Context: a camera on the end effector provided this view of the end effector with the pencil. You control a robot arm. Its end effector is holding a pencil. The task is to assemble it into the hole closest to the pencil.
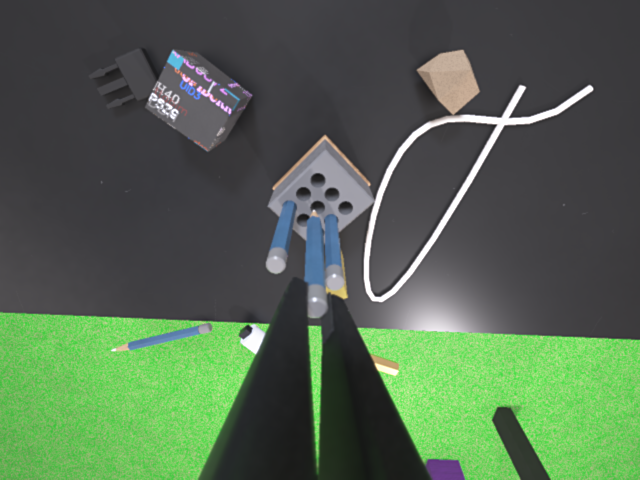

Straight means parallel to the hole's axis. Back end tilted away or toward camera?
toward
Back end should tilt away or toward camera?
away
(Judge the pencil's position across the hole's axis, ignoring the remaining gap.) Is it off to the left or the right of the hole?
left
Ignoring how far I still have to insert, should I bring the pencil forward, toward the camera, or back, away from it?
I should bring it forward.
